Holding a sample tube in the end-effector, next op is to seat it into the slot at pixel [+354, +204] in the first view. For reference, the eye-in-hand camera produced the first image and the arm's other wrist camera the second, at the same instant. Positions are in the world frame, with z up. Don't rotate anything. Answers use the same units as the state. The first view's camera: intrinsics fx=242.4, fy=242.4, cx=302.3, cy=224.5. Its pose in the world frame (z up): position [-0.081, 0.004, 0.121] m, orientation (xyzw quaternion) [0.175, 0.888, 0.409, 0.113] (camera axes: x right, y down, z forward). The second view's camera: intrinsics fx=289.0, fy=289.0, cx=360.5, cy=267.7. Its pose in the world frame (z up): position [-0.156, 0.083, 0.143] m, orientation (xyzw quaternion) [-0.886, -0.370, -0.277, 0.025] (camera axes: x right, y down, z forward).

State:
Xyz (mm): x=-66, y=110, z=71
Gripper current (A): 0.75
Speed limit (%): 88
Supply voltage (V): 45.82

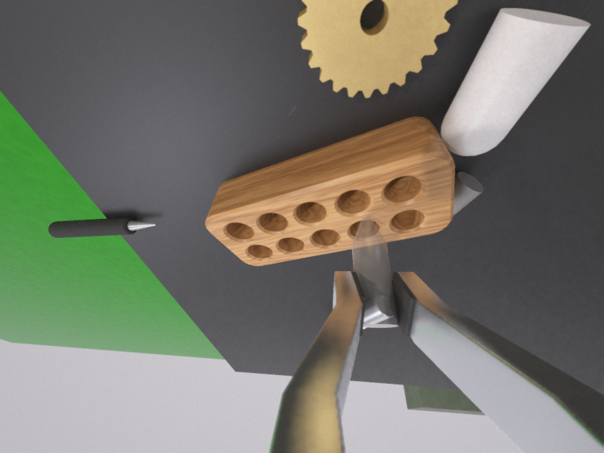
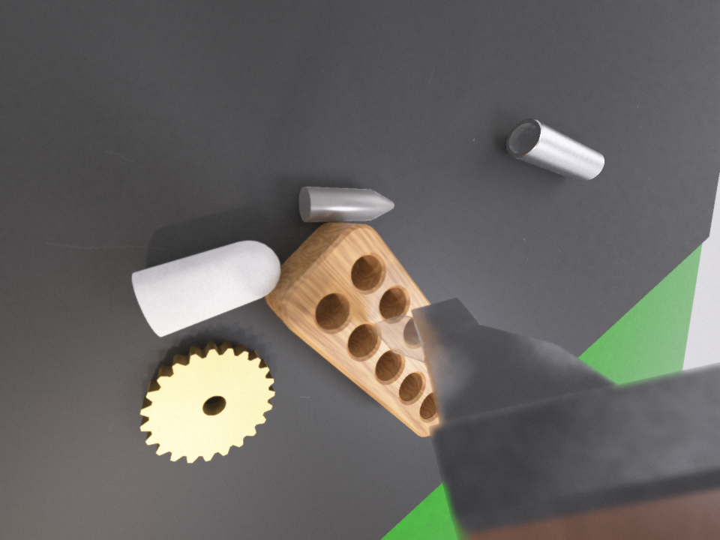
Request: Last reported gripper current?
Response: 0.75 A

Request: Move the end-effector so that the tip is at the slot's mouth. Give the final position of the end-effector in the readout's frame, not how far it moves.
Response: x=-62, y=102, z=67

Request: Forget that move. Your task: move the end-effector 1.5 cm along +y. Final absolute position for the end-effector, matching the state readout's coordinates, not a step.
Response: x=-66, y=125, z=71
